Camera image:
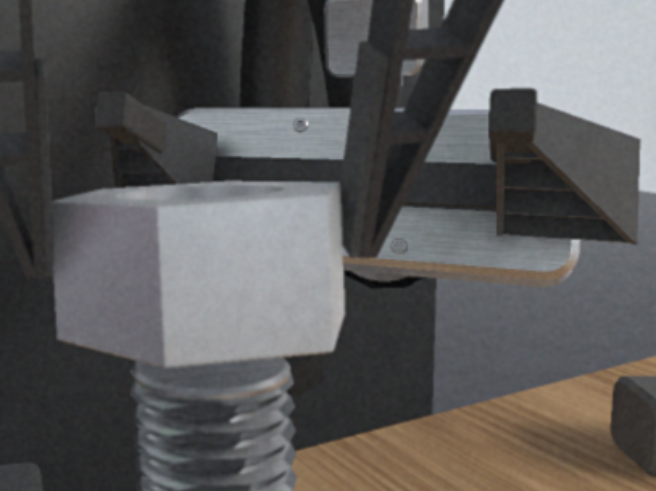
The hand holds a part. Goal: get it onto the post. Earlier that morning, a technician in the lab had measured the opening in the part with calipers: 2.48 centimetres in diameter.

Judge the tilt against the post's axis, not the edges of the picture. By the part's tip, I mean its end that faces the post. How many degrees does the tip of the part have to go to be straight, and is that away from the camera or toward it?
3.0°, away from the camera
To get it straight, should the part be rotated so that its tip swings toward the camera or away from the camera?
Away from the camera
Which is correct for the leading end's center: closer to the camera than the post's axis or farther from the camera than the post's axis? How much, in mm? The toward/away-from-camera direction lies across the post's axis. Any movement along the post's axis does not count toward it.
Farther, 2.1 mm
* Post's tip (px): [209, 362]
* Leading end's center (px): [204, 327]
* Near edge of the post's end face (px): [210, 388]
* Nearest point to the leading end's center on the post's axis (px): [207, 331]
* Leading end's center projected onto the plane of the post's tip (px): [205, 358]
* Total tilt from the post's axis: 3.0 deg
